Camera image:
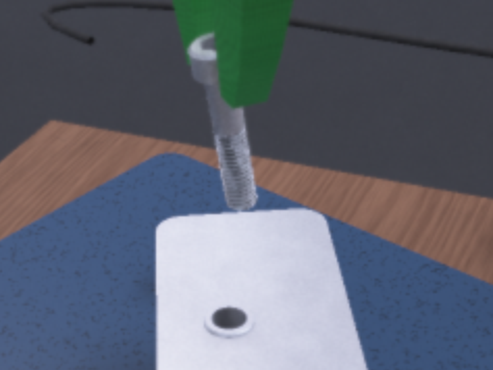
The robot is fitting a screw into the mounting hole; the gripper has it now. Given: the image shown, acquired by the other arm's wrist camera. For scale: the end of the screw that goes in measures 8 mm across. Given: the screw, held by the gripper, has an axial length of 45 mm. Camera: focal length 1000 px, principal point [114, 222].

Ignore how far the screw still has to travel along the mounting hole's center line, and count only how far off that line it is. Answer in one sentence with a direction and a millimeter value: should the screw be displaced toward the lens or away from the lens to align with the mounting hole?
It should be displaced 10 mm toward the lens.

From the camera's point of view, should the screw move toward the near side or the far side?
Toward the near side.

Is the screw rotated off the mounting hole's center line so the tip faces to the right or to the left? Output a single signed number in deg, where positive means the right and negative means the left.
7

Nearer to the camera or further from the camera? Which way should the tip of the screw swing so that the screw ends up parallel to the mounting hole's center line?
nearer

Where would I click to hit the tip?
[241, 201]

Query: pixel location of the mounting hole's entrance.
[229, 318]

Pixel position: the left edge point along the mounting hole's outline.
[211, 318]

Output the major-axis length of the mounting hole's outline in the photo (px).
36

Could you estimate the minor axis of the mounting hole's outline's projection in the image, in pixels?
22

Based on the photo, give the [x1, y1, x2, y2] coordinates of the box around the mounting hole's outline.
[211, 307, 247, 329]

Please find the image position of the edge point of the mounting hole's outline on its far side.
[228, 307]

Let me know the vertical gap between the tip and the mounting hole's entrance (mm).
30

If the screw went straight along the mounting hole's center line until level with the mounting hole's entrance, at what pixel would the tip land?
[244, 295]

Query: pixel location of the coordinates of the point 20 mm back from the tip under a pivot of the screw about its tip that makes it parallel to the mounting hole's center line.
[239, 132]
